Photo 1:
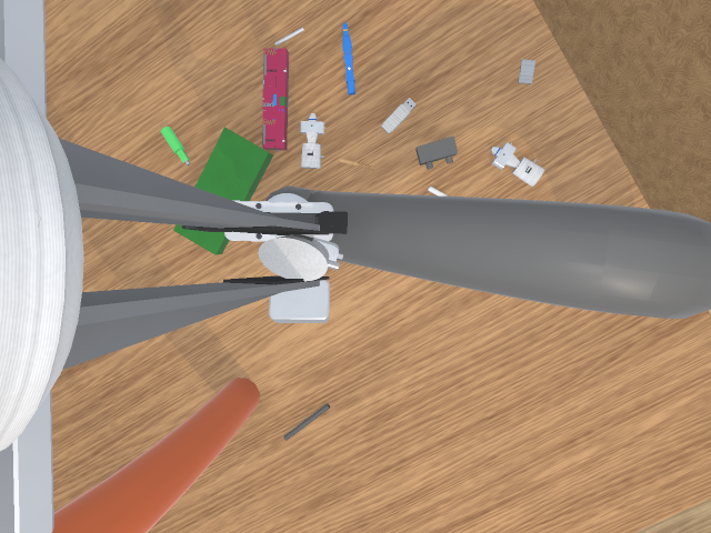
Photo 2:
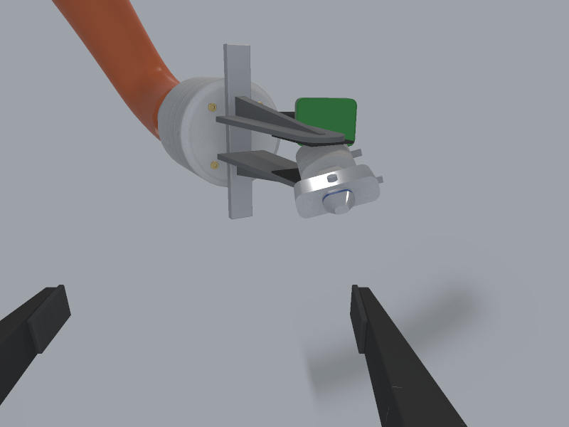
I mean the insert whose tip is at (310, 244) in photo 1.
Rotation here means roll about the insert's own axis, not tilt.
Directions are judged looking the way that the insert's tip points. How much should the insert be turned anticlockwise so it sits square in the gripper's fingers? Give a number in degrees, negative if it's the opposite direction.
+16.3
